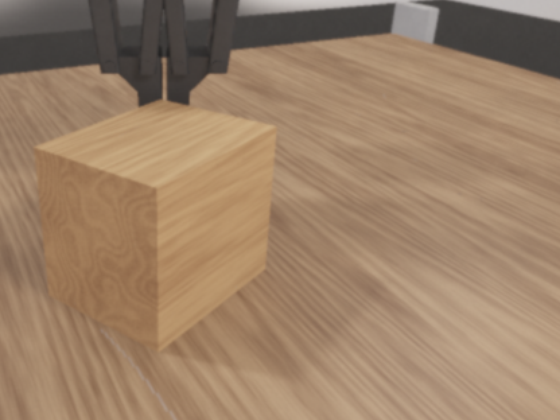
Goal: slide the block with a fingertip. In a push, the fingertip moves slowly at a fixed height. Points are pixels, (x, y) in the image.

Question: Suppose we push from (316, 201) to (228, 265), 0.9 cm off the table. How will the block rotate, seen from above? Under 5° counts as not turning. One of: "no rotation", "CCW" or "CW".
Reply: CW
